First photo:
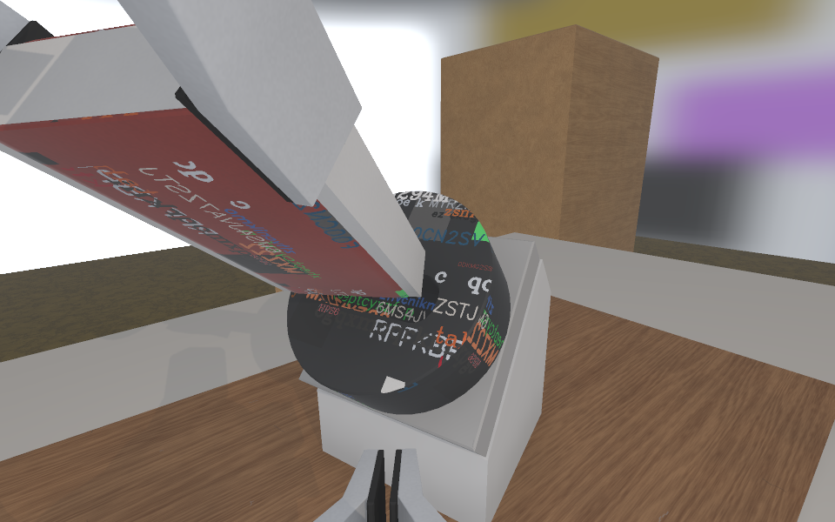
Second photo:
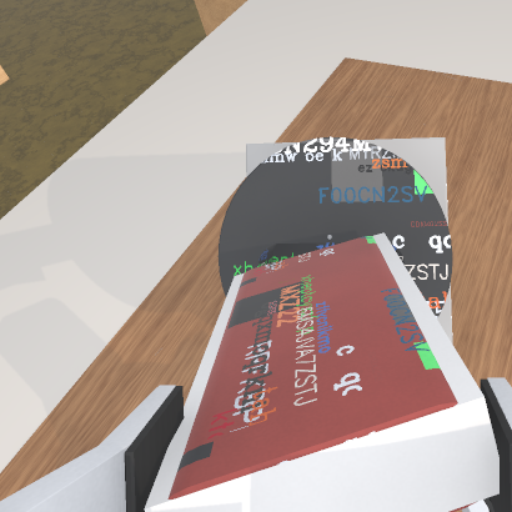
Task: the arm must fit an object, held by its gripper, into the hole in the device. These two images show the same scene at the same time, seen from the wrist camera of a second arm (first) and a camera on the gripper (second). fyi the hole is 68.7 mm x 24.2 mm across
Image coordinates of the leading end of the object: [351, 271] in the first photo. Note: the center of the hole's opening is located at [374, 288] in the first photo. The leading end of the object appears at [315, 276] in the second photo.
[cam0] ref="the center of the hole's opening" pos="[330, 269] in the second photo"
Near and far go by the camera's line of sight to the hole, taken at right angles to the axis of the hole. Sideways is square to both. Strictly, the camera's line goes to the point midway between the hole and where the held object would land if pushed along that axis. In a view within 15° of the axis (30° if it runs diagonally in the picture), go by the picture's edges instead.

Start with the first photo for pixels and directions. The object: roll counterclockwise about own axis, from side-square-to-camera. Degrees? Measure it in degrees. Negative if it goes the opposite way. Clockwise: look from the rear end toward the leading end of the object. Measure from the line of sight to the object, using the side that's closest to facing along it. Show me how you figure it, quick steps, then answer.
Across its leading end, its midline runs from [348, 294] to [355, 249]
Square to the camera, that would run from [336, 290] to [367, 253]
So it's rolled about 35° counterclockwise
Answer: 35

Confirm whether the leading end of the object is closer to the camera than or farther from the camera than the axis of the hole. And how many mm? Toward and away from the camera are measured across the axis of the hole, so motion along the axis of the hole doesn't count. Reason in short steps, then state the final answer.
The first photo: leading end at [351, 271], hole at [374, 288]
The second photo: leading end at [315, 276], hole at [330, 269]
Let g be the gap along the axis, d the offset away from the first photo's camera, and s the offset downward in the first photo
s ≈ 1.5 mm
In the first photo it looks 12.8 mm out along the axis: 0.65 g + 0.76 d = 12.8
In the second photo it looks -2.6 mm across the axis (right is positive): -0.95 d + 0.31 s = -2.6
Solving: g = 15.9 mm, d = 3.2 mm
Answer: Farther, 3.2 mm

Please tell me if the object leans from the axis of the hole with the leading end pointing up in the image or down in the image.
Up

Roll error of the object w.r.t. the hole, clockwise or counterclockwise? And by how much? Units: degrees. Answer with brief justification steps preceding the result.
Across its leading end, its midline runs from [348, 294] to [355, 249]
Matched to the hole, that would run from [343, 294] to [360, 250]
So it's rolled about 13° counterclockwise
Answer: Counterclockwise, 13°

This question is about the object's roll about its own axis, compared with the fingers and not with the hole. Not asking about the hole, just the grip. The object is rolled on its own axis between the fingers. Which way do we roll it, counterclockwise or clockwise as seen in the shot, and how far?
Clockwise, 13°

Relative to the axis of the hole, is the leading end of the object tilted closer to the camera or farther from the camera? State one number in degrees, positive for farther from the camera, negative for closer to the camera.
16

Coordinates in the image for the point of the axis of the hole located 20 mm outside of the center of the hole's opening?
[353, 268]

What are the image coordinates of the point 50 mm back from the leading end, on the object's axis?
[297, 227]

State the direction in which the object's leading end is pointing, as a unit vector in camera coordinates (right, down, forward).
[0.22, 0.35, 0.91]

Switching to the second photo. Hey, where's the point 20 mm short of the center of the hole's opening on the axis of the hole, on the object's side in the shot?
[321, 279]

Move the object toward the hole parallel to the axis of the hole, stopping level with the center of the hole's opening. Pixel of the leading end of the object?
[322, 269]

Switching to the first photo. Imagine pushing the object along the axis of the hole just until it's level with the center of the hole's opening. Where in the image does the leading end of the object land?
[368, 287]
